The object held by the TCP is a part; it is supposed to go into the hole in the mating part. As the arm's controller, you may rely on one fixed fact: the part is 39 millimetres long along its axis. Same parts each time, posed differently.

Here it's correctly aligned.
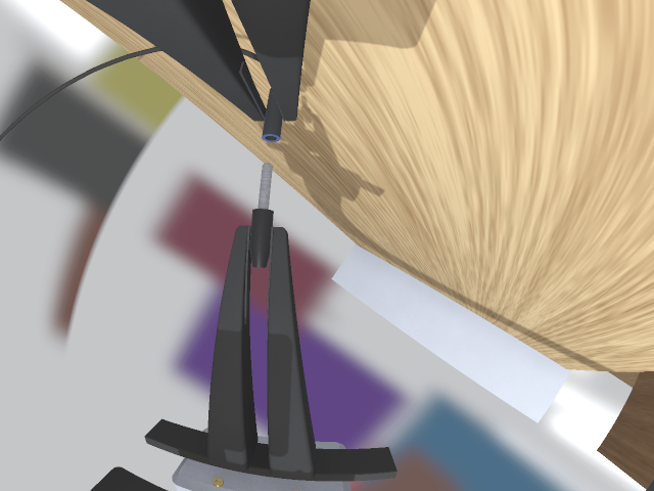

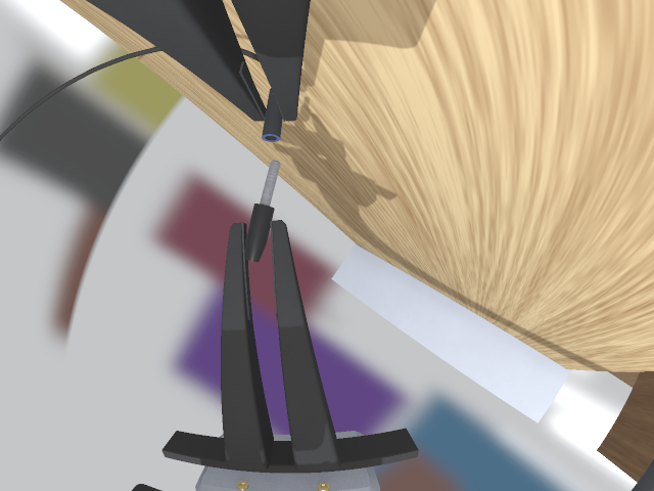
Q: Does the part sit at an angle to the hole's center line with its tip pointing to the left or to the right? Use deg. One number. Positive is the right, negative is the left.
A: 9
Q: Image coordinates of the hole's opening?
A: [270, 138]

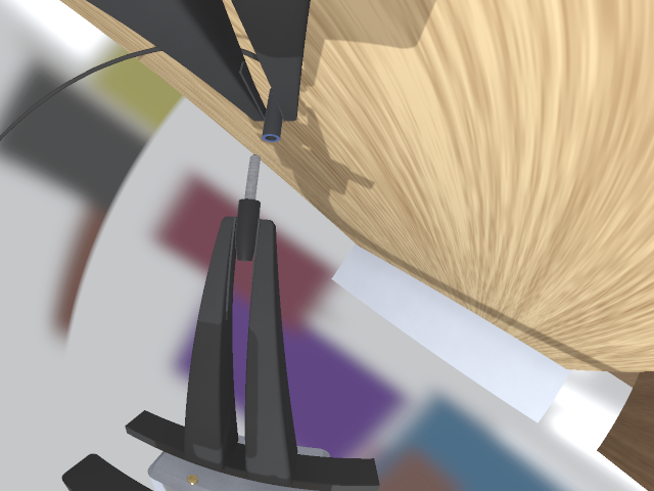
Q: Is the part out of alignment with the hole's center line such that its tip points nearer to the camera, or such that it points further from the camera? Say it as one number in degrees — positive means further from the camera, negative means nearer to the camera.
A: 6
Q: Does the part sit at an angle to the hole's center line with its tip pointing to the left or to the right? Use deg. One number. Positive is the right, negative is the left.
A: 1
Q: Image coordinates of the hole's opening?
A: [270, 138]

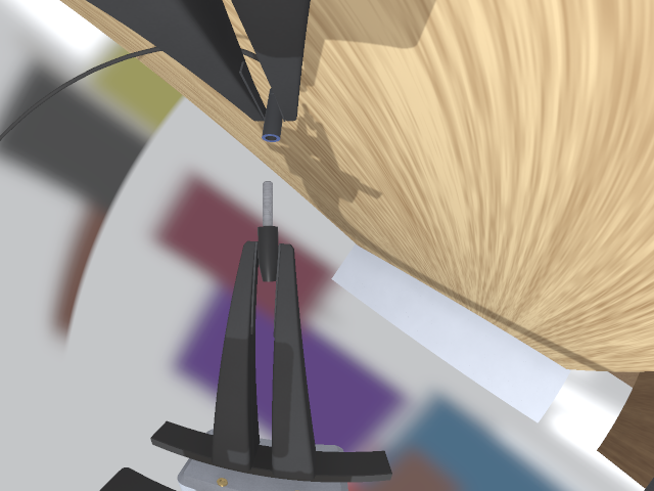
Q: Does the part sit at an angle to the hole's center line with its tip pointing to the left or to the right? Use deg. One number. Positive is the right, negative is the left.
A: -5
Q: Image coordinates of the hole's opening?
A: [270, 138]

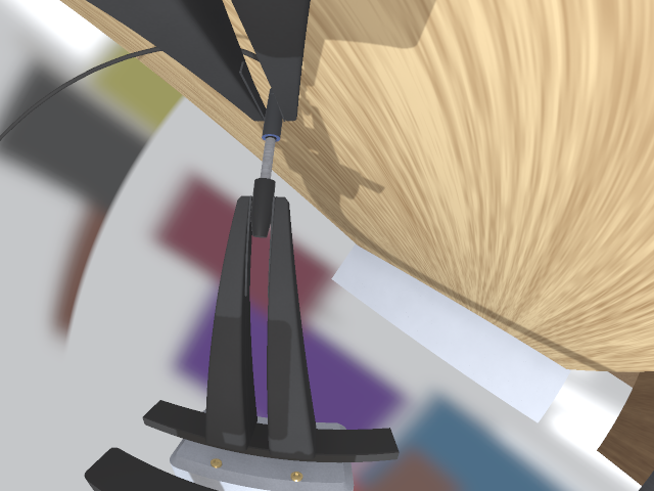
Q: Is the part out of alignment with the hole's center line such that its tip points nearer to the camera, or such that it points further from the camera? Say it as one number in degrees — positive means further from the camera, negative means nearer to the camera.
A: 3
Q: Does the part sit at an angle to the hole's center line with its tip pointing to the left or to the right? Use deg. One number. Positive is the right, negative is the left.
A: 1
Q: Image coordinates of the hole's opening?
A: [270, 138]

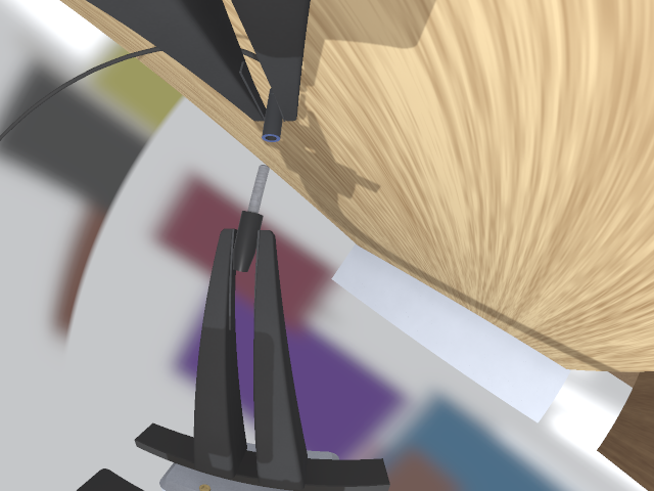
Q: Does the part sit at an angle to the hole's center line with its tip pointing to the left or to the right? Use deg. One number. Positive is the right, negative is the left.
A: 8
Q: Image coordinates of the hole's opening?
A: [270, 138]

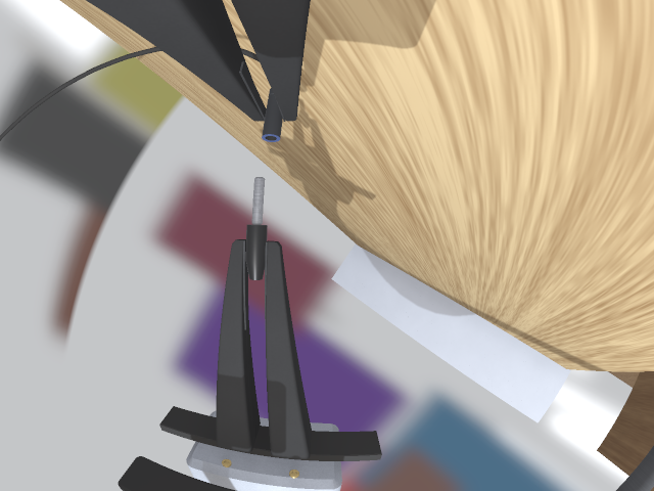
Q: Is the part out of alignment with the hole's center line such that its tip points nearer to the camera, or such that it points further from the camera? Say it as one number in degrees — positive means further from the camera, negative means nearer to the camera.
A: -8
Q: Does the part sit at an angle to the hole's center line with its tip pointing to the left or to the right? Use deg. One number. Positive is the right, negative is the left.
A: -2
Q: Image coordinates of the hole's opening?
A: [270, 138]
